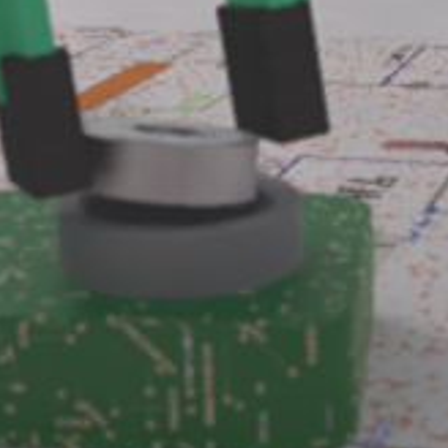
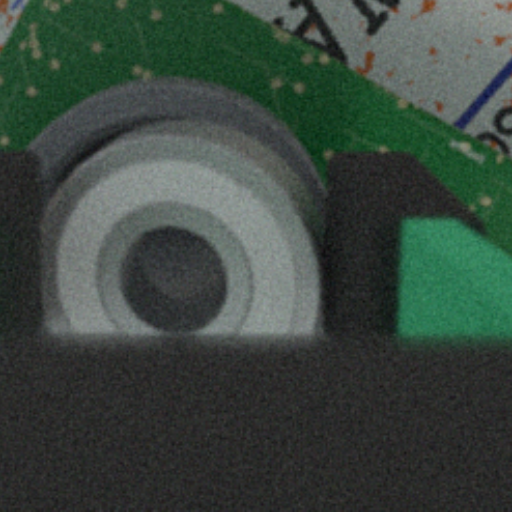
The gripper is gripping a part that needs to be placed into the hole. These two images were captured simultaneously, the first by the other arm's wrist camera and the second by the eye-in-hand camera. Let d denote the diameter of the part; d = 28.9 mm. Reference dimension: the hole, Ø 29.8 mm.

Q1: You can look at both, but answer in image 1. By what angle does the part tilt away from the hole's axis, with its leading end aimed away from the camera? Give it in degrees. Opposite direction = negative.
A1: -6
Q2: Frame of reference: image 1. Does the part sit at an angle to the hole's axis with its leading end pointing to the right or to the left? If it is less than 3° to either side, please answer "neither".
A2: Left
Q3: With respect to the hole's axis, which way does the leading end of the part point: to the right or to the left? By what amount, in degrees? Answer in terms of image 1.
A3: Left, 7°
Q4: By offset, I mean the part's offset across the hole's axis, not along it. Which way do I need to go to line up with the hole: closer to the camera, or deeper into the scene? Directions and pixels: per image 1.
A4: Deeper into the scene.
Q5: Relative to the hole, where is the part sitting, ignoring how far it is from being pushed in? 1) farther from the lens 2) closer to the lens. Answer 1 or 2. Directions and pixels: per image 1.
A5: 2
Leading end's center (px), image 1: (162, 186)
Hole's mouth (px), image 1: (178, 197)
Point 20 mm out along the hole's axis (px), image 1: (173, 73)
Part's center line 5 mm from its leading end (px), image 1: (164, 155)
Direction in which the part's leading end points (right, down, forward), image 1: [-0.09, 0.99, 0.11]
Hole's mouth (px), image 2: (163, 260)
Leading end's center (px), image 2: (190, 253)
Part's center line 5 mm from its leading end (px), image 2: (181, 268)
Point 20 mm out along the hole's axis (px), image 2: (147, 316)
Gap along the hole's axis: 2.5 mm
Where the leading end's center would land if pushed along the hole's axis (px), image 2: (191, 247)
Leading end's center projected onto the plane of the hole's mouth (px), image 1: (162, 202)
